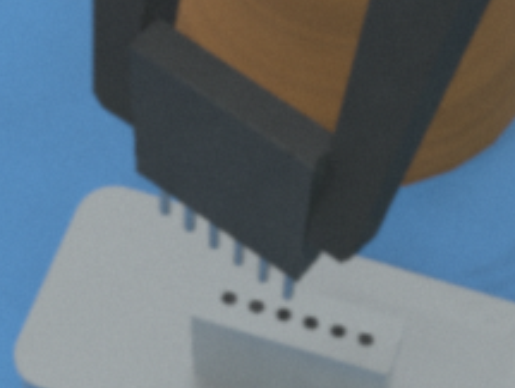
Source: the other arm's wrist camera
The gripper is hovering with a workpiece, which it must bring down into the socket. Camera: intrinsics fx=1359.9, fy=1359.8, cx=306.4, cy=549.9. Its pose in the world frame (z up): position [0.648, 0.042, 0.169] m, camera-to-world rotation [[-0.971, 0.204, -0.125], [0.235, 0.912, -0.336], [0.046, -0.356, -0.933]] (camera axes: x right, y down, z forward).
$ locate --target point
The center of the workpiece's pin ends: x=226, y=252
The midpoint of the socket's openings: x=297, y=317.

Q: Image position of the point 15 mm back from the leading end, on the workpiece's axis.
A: x=230, y=173
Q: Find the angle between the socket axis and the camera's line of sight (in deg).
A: 31
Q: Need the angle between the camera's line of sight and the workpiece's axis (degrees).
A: 33
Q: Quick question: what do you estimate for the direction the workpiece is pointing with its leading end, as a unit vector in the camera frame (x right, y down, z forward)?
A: [-0.08, 0.34, 0.93]
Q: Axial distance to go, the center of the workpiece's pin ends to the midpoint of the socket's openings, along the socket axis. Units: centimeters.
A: 1.2 cm
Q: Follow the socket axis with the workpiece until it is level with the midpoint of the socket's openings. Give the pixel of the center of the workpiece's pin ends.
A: x=227, y=308
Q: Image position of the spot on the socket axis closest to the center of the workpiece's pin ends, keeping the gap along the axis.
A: x=301, y=262
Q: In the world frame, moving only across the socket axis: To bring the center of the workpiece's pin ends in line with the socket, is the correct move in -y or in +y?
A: +y
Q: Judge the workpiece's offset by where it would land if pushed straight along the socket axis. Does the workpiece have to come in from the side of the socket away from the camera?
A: Yes
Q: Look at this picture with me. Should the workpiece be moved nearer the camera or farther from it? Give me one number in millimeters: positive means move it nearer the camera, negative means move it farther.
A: +1 mm
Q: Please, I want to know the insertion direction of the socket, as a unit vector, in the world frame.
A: [0.00, 0.00, -1.00]
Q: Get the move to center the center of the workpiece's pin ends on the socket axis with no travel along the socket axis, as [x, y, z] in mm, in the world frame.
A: [-8.1, 3.1, 0.0]
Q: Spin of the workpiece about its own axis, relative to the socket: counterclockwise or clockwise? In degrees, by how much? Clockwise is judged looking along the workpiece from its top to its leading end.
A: 19° clockwise
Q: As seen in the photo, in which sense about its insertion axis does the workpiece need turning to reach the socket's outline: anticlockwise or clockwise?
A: anticlockwise
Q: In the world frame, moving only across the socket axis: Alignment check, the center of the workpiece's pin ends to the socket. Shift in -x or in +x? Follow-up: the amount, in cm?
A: 0.8 cm -x
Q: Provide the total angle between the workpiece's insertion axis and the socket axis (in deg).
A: 2
